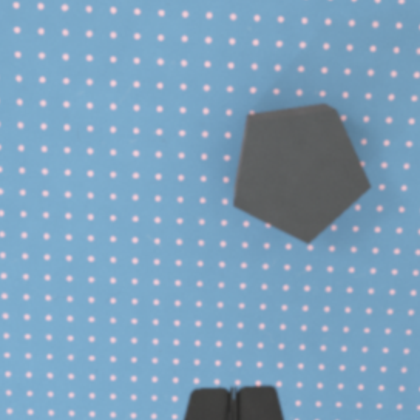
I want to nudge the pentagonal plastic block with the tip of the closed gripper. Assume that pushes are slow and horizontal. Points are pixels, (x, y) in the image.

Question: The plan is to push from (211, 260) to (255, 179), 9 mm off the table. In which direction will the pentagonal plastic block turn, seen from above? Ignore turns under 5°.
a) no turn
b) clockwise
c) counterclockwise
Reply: b
